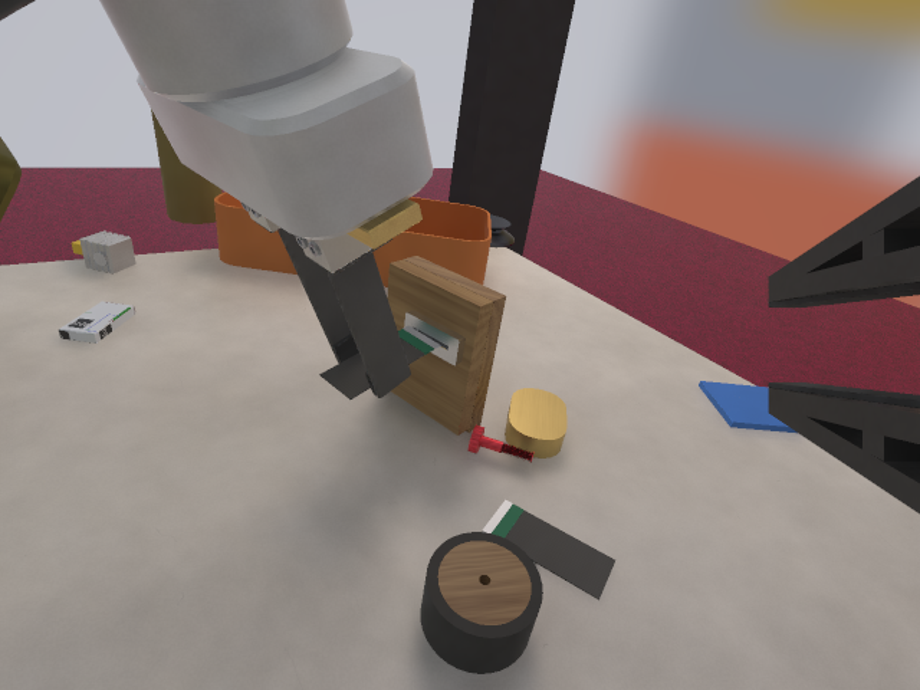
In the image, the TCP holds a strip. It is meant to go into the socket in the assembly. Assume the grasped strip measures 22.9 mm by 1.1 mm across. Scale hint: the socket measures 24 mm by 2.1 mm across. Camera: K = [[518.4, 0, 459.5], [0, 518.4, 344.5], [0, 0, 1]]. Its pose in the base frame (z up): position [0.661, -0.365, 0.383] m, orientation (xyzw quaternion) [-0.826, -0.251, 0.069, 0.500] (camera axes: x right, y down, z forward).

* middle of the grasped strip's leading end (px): [423, 335]
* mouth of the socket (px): [430, 338]
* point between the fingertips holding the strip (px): [374, 369]
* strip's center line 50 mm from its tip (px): [343, 382]
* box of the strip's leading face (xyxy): [408, 325, 439, 346]
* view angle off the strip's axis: 57°
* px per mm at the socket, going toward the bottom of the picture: 2.0
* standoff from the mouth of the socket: 1 mm
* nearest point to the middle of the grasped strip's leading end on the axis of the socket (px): [428, 339]
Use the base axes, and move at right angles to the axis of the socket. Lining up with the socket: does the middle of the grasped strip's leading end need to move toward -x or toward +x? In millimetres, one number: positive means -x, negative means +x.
-3
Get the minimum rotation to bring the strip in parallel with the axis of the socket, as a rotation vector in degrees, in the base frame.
[-10, 2, 2]
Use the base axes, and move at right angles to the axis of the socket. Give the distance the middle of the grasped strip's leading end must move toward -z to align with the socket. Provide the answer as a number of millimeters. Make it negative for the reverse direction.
+1
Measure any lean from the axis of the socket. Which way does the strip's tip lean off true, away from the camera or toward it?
Toward
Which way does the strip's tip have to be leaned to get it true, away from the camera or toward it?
Away
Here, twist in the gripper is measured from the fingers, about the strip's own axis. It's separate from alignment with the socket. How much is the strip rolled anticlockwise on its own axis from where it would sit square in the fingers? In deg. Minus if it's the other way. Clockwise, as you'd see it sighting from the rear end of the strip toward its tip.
-1
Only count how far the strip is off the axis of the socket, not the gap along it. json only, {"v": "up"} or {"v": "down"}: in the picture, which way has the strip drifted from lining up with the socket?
{"v": "up"}
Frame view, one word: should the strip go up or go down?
down
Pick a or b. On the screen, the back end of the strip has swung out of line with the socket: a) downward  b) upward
a
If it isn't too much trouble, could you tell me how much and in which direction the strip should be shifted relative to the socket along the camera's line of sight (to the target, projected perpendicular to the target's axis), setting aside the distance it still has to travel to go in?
2 mm toward the camera
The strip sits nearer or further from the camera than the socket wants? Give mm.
Further, 2 mm.
